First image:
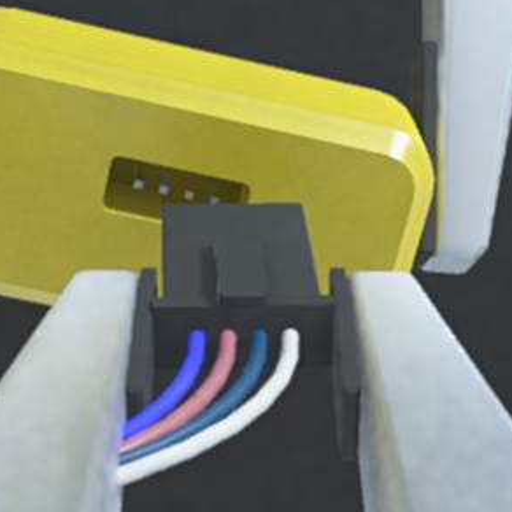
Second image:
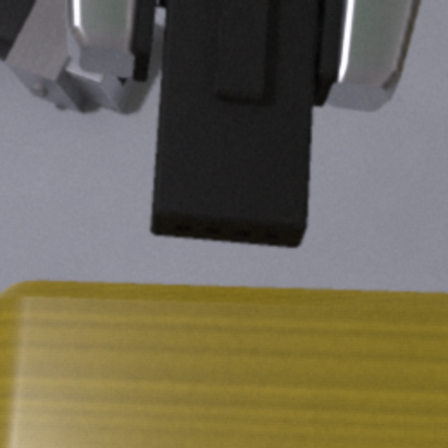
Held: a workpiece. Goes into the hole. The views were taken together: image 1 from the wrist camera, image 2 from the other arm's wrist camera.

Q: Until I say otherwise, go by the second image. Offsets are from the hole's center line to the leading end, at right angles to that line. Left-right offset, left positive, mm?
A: 5.2 mm
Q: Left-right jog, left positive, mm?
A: -5.2 mm
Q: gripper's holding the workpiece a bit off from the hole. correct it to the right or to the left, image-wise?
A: to the right
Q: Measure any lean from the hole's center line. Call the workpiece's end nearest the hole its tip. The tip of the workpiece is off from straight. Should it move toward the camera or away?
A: away
